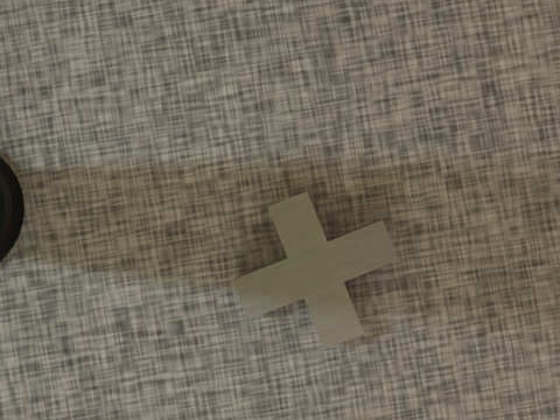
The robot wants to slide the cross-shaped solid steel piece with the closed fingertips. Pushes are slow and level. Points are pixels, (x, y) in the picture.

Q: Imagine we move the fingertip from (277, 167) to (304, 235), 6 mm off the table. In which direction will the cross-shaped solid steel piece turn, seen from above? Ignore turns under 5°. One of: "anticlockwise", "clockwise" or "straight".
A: straight
